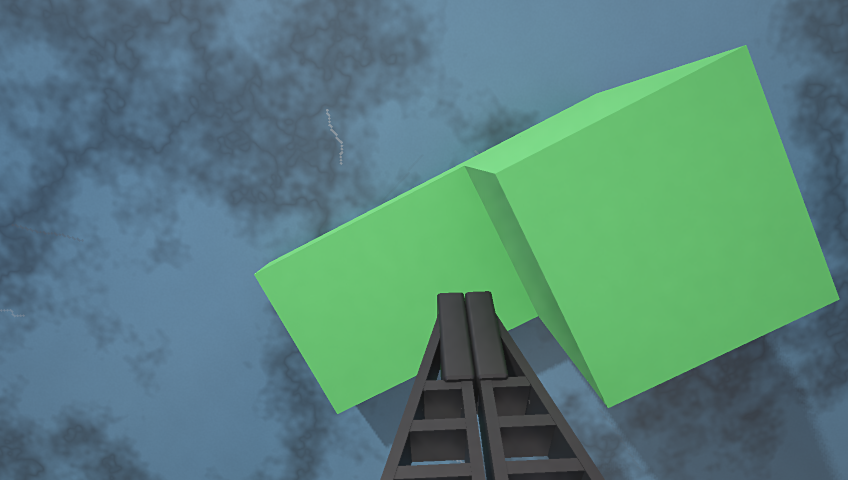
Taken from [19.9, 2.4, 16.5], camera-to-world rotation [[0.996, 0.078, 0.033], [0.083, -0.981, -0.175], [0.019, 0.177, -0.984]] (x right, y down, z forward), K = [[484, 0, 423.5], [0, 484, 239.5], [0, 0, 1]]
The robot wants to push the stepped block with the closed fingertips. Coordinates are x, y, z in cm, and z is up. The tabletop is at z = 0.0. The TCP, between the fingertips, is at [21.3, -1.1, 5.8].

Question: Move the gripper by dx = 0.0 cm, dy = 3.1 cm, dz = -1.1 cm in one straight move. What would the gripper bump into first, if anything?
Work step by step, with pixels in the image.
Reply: Path of the gripper's tip: [463, 311] to [472, 173]
Height above the table: 5.8 cm to 4.7 cm
After 2.0 cm, a finger hits the stepped block at [542, 270].
Answer: The stepped block
